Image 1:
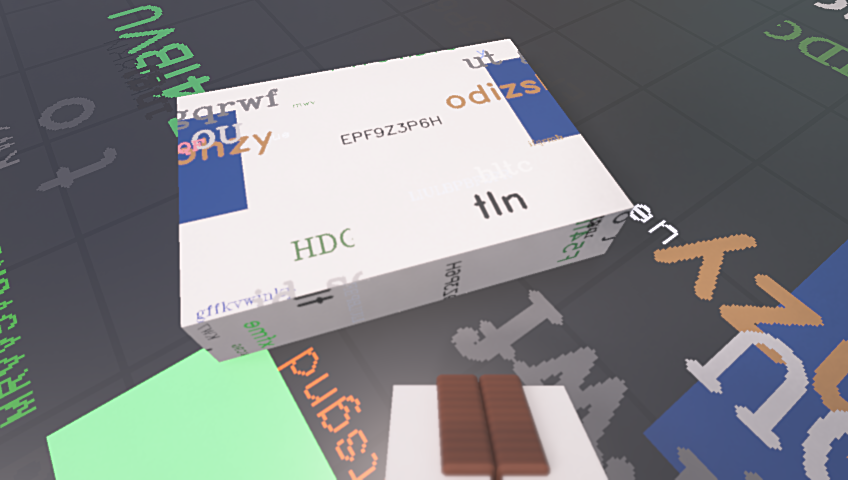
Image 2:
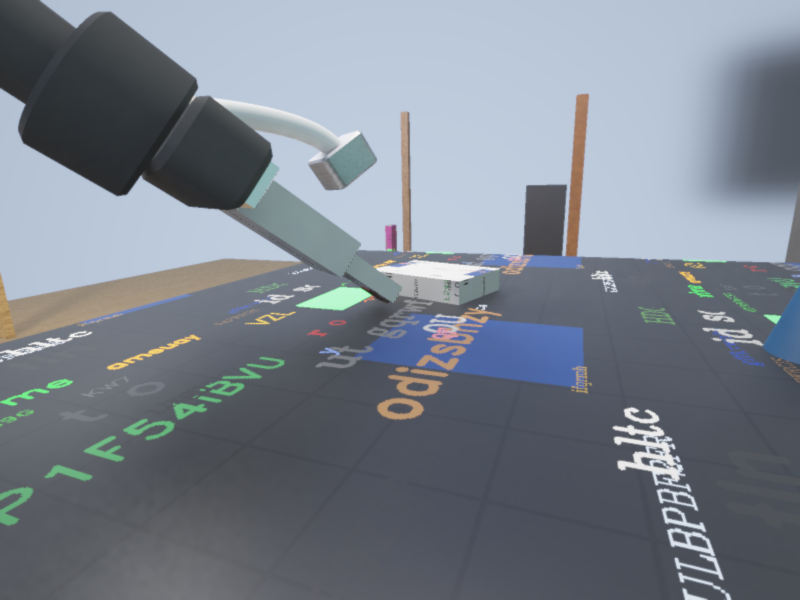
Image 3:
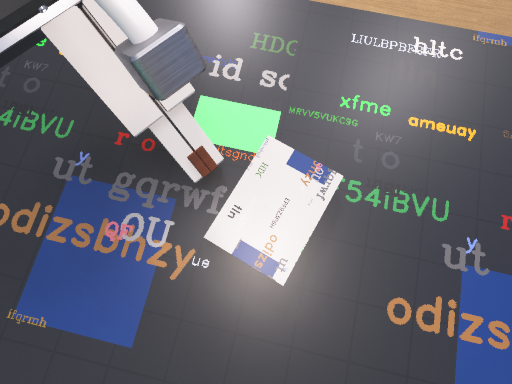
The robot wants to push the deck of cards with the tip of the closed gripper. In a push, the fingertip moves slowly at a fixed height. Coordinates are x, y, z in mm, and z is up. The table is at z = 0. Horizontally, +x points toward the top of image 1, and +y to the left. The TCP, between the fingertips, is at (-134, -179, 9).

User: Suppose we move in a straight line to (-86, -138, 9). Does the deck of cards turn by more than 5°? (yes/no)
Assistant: yes

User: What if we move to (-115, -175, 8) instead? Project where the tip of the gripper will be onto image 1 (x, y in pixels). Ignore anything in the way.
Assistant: (448, 309)

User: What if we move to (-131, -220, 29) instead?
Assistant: (778, 354)

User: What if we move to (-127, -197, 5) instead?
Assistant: (562, 377)
